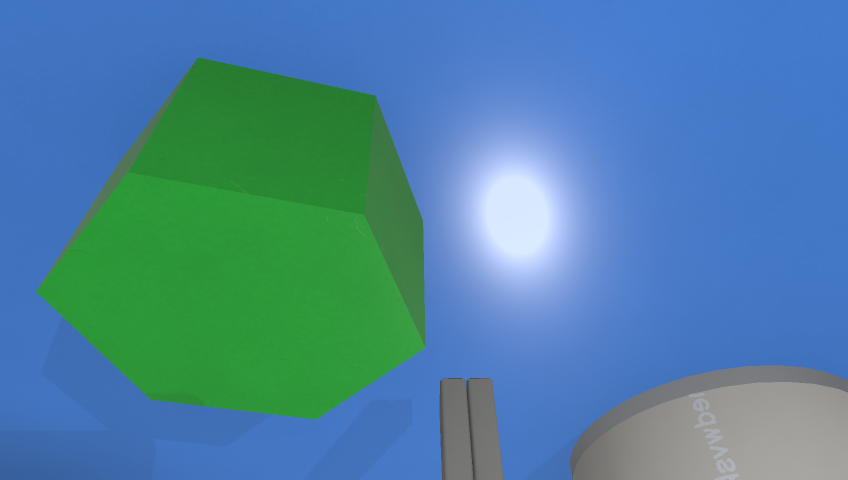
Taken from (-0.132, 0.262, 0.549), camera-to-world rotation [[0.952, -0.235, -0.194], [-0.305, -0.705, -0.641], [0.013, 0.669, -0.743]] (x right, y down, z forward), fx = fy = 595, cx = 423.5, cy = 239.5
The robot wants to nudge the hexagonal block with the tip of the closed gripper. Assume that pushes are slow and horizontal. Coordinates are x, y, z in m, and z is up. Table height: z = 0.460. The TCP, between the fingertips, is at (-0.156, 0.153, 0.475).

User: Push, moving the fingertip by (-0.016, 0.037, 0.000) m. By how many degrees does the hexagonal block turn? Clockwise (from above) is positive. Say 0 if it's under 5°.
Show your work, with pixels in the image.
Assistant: The push goes from (464, 391) to (329, 298).
In the image, it goes mostly left.
The center of mass is at (261, 250).
The push's line passes through the center of mass.
Pushing left, through the center of mass, slides it with almost no turn.
Answer: 0
